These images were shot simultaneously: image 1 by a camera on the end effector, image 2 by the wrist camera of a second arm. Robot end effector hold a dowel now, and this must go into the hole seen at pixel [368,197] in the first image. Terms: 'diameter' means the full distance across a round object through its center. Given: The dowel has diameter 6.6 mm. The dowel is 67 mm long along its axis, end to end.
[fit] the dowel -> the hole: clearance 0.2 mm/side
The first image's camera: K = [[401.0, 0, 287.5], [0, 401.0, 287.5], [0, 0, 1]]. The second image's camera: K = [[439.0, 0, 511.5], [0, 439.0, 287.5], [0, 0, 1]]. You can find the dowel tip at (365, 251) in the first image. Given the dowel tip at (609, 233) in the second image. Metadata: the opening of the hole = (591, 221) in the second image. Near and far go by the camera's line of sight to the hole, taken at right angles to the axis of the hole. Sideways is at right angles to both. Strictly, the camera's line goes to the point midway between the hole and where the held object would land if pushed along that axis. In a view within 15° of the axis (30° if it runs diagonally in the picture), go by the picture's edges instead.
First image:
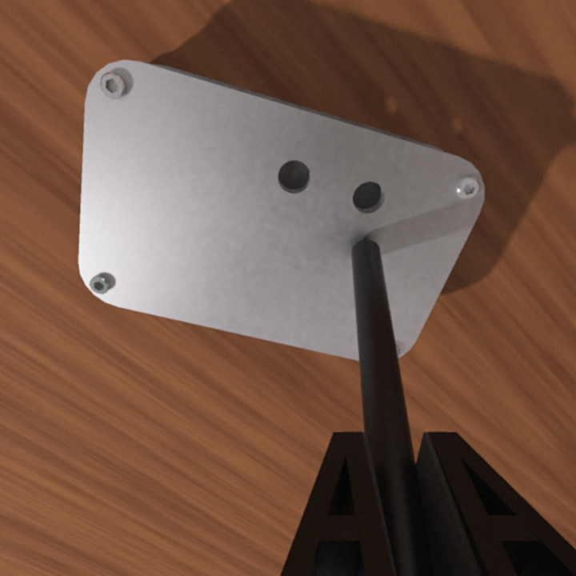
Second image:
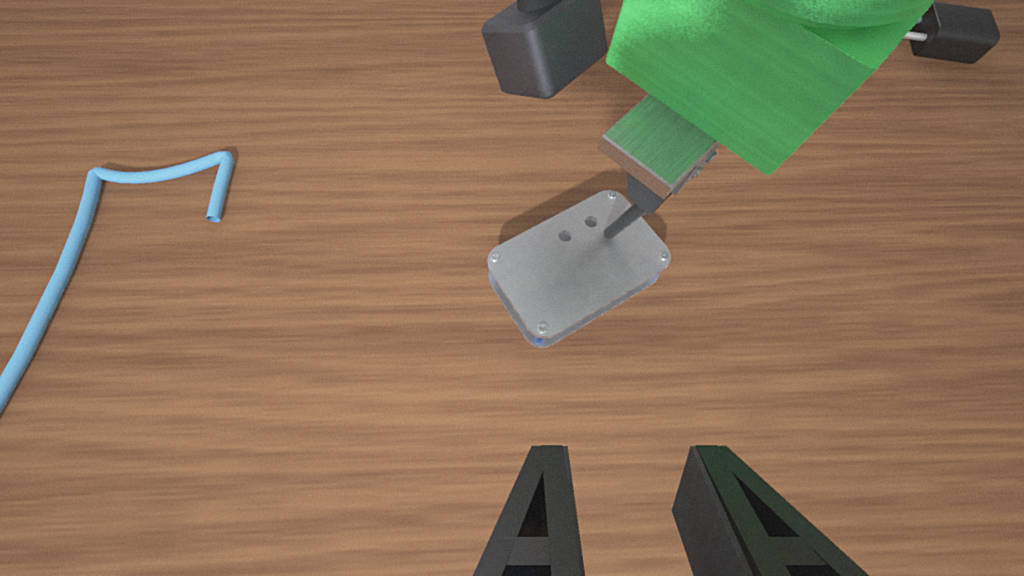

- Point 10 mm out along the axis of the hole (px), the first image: (377, 210)
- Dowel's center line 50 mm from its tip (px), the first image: (391, 468)
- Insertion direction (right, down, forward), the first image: [0.00, -0.45, 0.89]
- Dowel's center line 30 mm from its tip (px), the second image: (633, 213)
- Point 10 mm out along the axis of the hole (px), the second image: (594, 211)
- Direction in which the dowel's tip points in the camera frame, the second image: [-0.15, 0.18, 0.97]
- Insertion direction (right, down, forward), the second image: [-0.02, 0.40, 0.91]
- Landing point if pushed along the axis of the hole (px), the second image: (608, 235)
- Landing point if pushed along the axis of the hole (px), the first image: (364, 248)
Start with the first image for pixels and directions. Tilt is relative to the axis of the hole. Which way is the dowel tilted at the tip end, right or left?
Right
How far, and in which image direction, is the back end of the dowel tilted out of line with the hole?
11° to the left
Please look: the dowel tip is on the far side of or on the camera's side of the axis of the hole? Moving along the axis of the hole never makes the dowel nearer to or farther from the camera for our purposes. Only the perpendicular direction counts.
Far side
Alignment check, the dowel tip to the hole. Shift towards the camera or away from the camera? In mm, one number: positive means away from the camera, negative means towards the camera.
-10.0
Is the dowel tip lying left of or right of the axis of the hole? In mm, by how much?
Left, 6.4 mm
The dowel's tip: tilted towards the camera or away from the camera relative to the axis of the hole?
Towards
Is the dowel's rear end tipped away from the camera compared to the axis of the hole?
Yes
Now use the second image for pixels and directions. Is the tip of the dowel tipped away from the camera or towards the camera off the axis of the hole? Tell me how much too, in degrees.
Away, 9 degrees
